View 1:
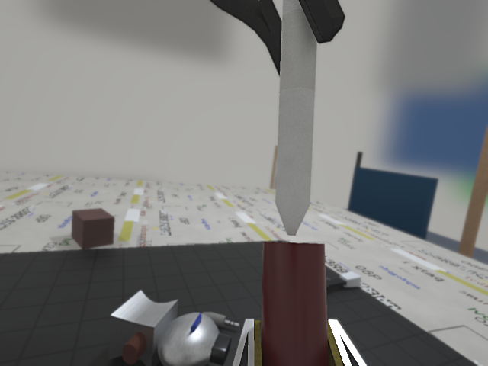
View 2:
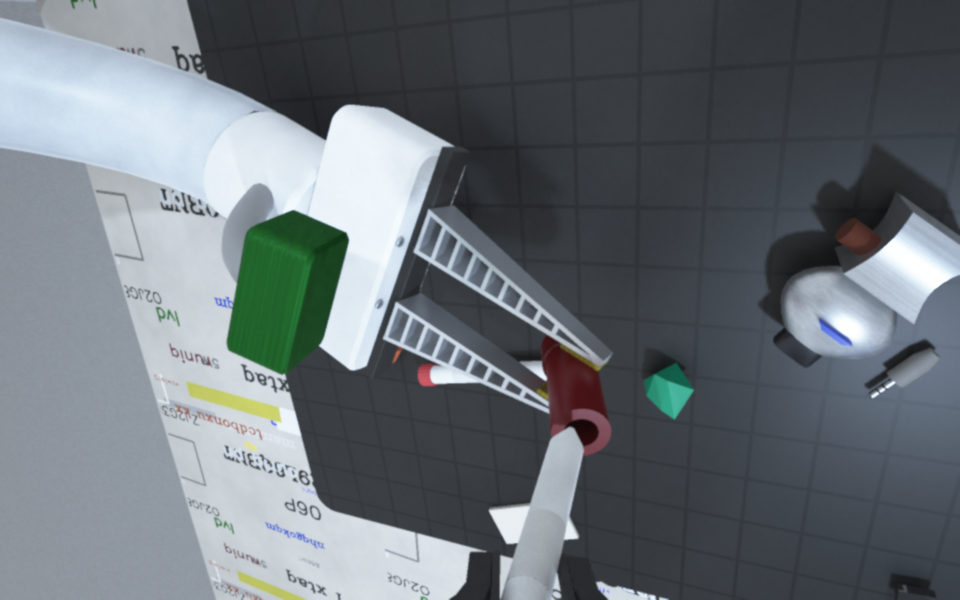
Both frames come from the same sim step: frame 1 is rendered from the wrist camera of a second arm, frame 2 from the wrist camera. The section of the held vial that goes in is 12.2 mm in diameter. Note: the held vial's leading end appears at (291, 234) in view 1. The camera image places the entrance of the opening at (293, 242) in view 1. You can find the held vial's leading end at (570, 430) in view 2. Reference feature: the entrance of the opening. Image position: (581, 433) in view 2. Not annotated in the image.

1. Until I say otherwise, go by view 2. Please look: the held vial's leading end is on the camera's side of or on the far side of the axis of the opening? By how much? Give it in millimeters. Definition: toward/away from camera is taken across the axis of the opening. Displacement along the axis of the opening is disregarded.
Camera's side, 4 mm
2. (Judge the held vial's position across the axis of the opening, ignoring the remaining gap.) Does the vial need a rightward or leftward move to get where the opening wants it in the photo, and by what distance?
Rightward, 4 mm
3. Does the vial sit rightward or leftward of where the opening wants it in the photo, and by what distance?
Leftward, 4 mm
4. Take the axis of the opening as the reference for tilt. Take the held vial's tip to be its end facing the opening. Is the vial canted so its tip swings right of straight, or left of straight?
Right
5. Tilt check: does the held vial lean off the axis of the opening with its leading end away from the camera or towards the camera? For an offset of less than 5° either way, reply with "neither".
Away
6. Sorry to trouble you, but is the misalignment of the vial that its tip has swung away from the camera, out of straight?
Yes
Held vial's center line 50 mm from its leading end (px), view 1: (296, 92)
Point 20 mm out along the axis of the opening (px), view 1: (292, 190)
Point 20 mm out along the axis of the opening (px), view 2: (586, 470)
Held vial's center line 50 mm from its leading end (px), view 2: (545, 525)
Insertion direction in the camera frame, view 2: [0.05, -0.46, 0.88]
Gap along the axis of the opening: 3 mm
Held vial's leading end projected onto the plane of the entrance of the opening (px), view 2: (570, 425)
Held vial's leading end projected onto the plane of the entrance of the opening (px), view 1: (291, 242)
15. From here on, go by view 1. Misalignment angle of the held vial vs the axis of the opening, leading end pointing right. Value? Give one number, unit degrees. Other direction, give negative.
-3
